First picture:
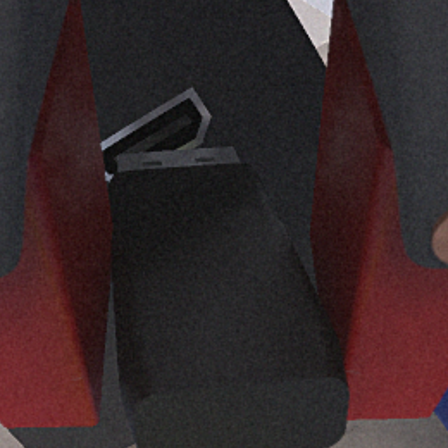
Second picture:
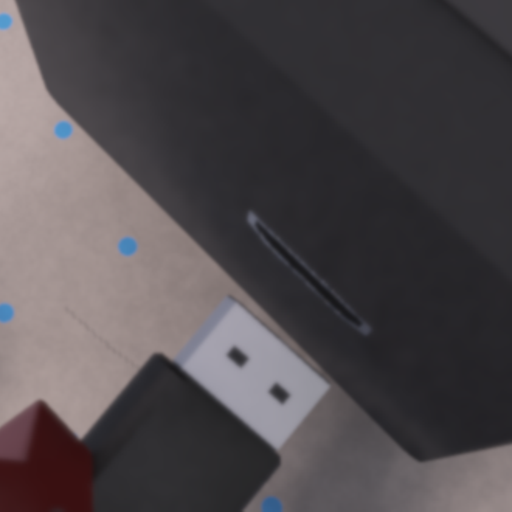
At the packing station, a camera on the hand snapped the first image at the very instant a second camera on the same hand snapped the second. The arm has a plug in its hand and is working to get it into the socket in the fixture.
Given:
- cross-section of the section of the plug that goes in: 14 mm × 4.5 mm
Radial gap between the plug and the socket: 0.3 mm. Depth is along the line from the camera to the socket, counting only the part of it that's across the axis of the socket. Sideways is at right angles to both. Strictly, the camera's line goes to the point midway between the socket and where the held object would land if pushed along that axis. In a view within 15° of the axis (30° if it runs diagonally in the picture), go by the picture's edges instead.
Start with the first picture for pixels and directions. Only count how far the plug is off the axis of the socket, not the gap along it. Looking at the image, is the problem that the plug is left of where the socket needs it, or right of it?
It's right of it.

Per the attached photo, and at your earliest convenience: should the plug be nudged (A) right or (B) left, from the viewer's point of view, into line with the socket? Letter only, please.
B

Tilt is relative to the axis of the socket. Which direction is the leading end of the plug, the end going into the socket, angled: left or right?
left

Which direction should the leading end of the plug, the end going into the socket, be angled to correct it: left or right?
right

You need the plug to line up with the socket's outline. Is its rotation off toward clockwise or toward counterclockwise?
It's off toward clockwise.

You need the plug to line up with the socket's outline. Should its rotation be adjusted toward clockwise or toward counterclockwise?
It should be adjusted toward counterclockwise.

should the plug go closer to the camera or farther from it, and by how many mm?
closer to the camera, 1 mm
